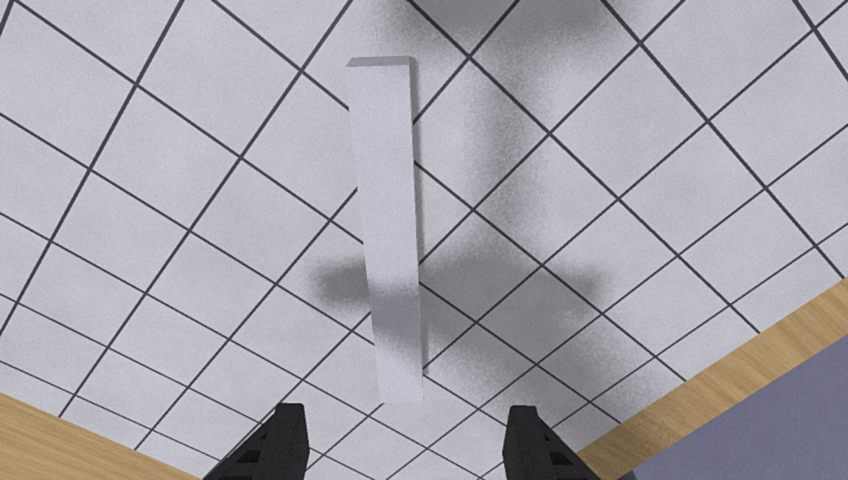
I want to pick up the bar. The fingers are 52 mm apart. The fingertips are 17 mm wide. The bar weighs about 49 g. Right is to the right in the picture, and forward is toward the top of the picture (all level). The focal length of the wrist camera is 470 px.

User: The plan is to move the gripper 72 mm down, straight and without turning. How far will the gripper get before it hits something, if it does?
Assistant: All the way

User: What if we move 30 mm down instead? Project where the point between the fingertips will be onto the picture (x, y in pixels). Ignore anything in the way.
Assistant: (408, 350)

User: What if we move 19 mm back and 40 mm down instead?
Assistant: (409, 369)
